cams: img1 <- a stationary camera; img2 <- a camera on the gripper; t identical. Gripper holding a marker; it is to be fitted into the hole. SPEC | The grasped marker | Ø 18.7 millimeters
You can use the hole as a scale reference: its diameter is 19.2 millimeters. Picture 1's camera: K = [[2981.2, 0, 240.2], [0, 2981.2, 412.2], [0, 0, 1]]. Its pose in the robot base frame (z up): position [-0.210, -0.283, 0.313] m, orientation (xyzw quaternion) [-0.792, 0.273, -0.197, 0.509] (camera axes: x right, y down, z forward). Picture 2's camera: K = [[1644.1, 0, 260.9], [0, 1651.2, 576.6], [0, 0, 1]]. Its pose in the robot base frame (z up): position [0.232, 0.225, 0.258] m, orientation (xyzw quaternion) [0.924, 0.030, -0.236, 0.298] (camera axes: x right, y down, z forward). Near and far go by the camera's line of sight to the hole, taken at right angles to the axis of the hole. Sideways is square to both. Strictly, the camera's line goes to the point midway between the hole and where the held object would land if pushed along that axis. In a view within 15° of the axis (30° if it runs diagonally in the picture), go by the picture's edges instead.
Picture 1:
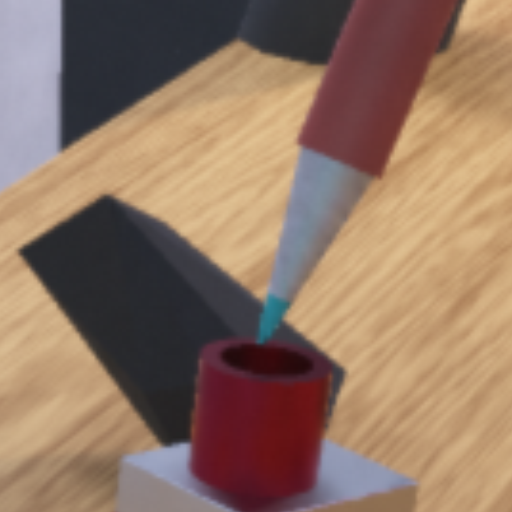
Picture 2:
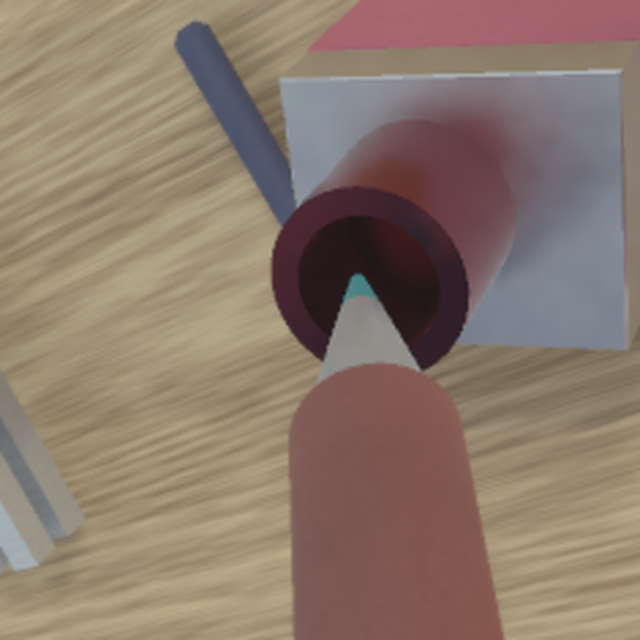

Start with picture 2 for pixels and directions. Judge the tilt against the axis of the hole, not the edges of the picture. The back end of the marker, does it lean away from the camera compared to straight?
No
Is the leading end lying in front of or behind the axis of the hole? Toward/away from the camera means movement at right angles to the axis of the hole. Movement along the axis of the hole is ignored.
in front
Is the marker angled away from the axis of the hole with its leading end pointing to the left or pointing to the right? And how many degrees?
17° left
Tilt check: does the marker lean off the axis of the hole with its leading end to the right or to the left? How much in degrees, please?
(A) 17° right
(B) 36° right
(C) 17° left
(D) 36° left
C
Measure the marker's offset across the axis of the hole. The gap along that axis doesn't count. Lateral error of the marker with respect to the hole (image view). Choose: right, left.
Left
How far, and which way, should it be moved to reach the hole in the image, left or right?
1 mm right
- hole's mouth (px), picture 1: [266, 360]
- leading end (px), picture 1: [260, 342]
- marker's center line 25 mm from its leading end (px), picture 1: [309, 227]
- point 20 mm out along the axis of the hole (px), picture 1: [278, 265]
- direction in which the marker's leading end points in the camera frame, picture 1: [-0.39, 0.92, 0.10]
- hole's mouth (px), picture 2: [367, 286]
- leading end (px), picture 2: [357, 281]
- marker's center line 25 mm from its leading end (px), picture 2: [368, 376]
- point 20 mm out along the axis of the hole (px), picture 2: [316, 357]
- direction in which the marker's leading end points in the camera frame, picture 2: [0.00, -0.58, 0.82]
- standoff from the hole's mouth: 3 mm
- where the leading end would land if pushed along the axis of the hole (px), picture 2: [365, 271]
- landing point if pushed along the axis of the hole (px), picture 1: [259, 357]
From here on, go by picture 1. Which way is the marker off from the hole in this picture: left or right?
left
